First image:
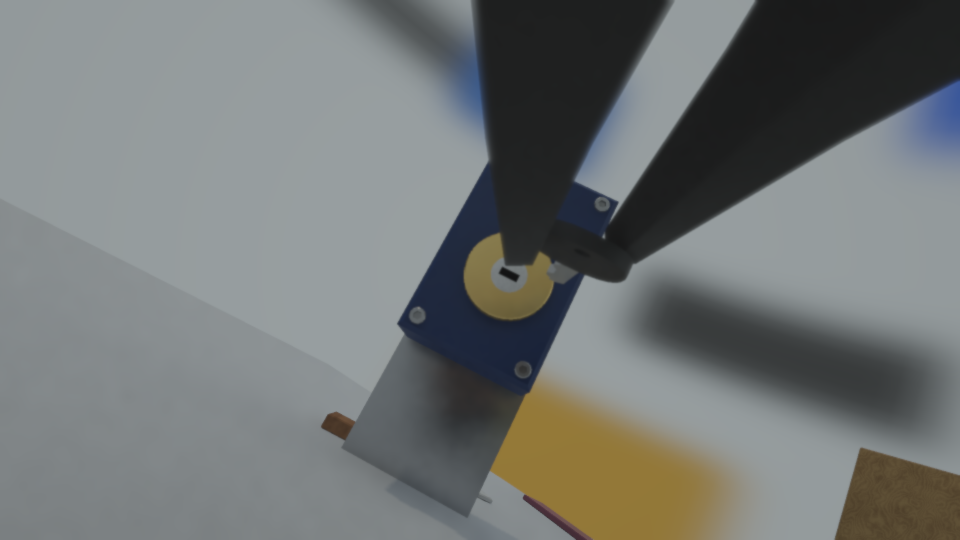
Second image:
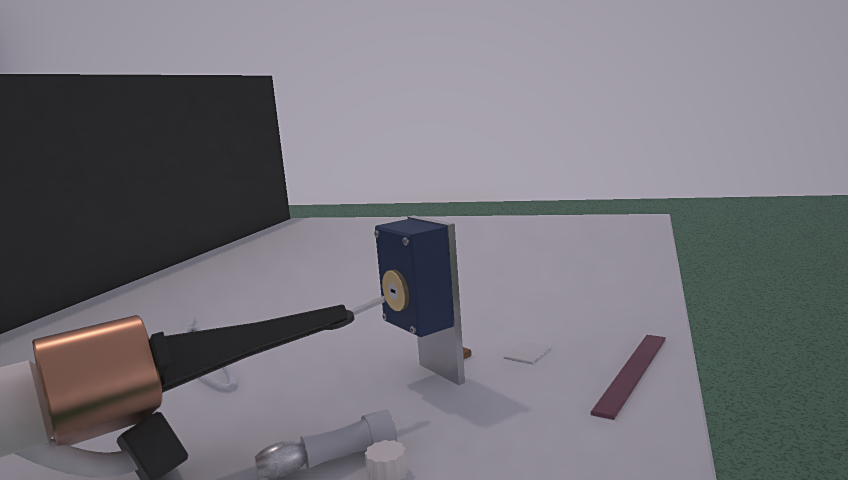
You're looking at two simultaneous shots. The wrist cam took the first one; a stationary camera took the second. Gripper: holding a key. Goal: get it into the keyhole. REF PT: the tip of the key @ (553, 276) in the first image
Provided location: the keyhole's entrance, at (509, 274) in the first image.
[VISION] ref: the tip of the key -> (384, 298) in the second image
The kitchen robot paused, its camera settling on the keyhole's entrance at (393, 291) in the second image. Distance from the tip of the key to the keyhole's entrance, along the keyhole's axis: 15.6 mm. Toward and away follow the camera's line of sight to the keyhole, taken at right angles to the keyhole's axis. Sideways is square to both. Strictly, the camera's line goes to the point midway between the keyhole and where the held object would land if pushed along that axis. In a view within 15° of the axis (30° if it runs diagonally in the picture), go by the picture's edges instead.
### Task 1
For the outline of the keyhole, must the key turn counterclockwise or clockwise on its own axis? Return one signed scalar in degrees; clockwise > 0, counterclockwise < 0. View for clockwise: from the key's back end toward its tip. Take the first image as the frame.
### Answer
+1

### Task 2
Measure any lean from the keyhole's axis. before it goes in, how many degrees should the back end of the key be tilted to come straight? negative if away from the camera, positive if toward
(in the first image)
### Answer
-7°

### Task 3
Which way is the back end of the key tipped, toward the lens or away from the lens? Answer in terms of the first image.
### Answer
Toward the lens

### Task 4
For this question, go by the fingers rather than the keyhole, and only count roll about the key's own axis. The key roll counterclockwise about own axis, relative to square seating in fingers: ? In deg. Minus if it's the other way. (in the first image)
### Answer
-28
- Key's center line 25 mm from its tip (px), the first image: (567, 263)
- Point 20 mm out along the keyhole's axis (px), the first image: (514, 257)
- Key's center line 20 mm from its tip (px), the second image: (361, 308)
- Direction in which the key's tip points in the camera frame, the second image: [0.77, -0.31, 0.55]
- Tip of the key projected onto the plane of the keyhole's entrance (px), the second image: (402, 293)
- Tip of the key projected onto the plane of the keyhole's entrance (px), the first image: (546, 288)

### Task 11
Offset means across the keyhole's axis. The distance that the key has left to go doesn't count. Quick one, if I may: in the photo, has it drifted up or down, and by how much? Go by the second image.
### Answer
Down, 3.3 mm

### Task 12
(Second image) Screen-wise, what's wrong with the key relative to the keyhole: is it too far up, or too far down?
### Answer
It's too far down on the screen.
